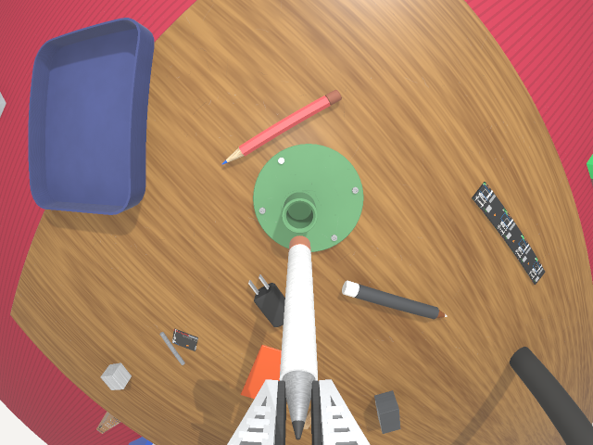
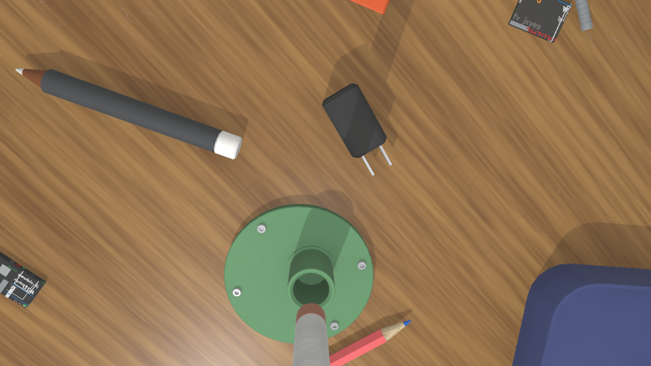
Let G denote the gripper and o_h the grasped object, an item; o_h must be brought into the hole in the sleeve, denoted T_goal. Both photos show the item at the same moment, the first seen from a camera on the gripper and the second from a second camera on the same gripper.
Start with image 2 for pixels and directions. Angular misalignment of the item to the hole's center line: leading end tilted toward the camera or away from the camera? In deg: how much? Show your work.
If it were straight, the item would be seen about 31° from end-on
It's seen about 23° from end-on
Its back end leans 31 - 23 = 8° toward the camera, so its leading end points away from the camera
So: Away, 8 deg

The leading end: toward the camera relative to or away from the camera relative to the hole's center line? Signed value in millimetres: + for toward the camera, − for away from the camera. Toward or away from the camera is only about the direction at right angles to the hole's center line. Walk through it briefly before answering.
Image 2: leading end at (310, 316), hole at (311, 291)
Image 1: leading end at (299, 244), hole at (299, 216)
Let g be the gap along the axis, d the offset away from image 2's camera, and s the offset to the right in image 2
s ≈ 0.0 mm
In image 2 it looks 12.3 mm out along the axis: 0.47 g + 0.88 d = 12.3
In image 1 it looks 19.5 mm out along the axis: 0.25 g - 0.97 d - 0.02 s = 19.5
Solving: g = 43.0 mm, d = -9.0 mm
So: 9.0
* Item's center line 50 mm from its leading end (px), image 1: (299, 288)
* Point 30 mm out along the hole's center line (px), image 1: (299, 226)
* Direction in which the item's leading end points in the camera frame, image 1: [0.01, -0.41, 0.91]
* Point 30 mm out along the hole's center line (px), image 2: (310, 318)
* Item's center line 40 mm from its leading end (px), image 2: (311, 358)
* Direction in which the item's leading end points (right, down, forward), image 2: [-0.04, -0.08, 1.00]
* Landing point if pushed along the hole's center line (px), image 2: (311, 277)
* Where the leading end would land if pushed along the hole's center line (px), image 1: (299, 226)

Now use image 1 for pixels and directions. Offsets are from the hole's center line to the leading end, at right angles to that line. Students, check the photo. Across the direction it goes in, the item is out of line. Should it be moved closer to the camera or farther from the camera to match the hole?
Closer
